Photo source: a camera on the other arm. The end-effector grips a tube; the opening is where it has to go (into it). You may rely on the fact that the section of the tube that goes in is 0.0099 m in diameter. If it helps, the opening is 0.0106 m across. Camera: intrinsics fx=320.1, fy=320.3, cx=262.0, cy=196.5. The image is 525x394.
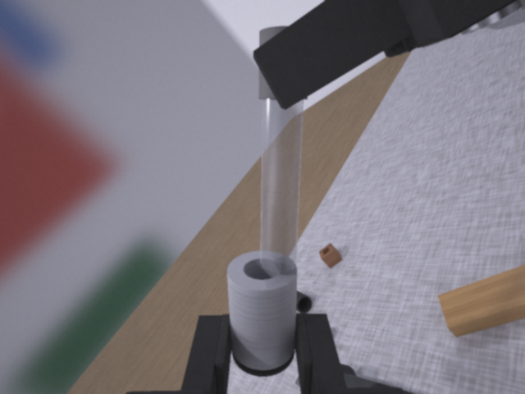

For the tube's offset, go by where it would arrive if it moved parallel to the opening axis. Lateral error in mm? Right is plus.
4.5 mm
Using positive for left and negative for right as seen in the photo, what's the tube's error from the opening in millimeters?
-4.5 mm
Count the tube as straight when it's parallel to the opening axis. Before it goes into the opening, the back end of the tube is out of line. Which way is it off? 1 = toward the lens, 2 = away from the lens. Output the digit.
2
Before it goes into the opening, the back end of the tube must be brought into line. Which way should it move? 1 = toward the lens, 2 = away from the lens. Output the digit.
1
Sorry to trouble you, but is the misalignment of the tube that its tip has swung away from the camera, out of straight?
No
